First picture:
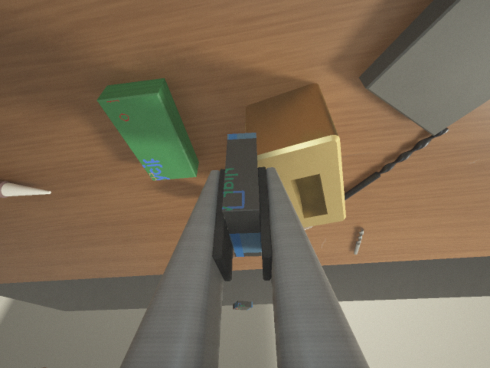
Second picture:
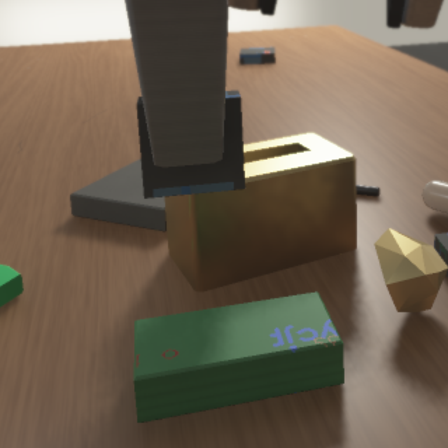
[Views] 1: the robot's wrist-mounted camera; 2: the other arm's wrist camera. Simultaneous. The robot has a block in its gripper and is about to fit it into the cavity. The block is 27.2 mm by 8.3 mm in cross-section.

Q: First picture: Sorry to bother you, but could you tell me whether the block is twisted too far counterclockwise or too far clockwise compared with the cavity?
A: Clockwise
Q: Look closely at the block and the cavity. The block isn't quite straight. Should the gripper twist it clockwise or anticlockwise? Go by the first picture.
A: anticlockwise
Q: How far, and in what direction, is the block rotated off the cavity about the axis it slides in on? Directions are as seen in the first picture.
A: 17 degrees clockwise
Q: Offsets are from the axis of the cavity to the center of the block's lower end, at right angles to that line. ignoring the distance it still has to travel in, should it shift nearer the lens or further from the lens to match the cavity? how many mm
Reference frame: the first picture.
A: further from the lens, 25.1 mm
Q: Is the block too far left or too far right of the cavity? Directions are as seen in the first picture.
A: left
